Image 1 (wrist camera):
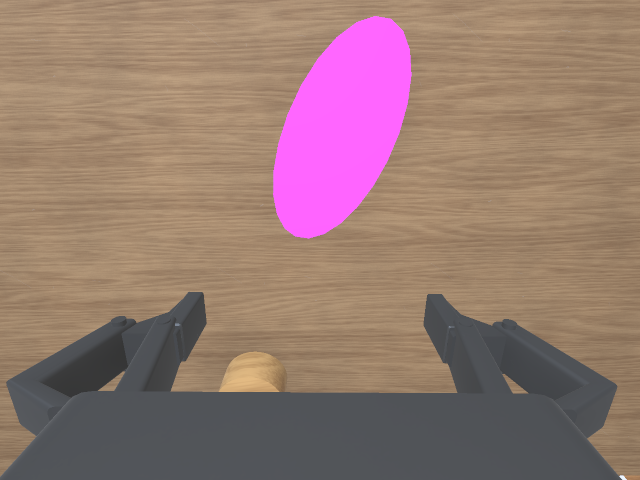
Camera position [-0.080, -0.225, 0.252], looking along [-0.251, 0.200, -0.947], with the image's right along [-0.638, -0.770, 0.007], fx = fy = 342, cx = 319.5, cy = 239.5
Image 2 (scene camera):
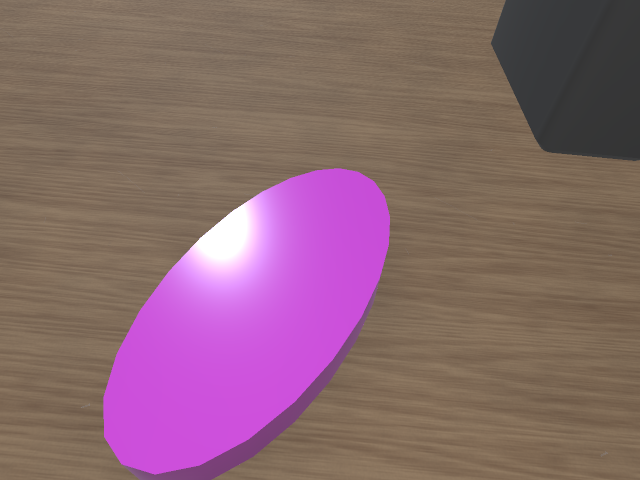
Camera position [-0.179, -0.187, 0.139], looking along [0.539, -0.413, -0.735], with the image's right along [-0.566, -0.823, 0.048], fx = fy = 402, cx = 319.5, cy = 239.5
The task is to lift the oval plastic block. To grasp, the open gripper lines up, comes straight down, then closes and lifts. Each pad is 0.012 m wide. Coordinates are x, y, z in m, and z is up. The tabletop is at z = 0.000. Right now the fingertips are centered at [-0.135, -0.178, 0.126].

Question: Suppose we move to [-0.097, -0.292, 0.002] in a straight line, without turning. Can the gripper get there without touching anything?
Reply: No
